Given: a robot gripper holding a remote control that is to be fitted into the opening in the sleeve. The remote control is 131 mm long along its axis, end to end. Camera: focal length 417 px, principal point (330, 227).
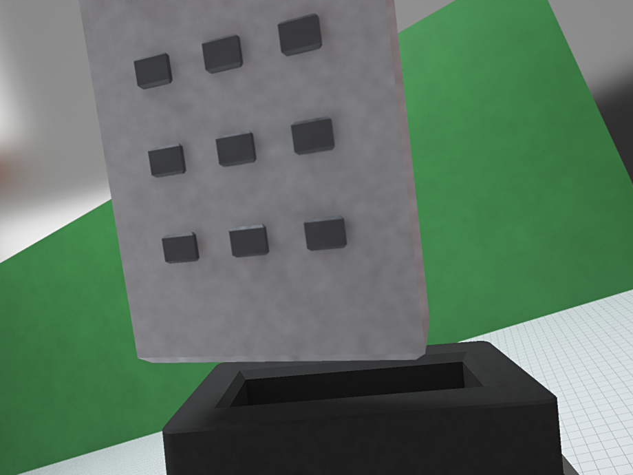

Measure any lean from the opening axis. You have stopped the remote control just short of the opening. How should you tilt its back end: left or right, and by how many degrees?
Right, 2°
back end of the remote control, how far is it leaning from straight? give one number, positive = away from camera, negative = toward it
-3°
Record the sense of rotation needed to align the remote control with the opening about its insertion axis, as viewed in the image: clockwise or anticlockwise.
anticlockwise
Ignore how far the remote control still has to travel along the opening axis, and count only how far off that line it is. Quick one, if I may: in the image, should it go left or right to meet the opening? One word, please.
right
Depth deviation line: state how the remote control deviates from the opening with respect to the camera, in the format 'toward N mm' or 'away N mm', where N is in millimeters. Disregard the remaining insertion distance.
toward 13 mm
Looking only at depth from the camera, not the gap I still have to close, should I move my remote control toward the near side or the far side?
Toward the far side.
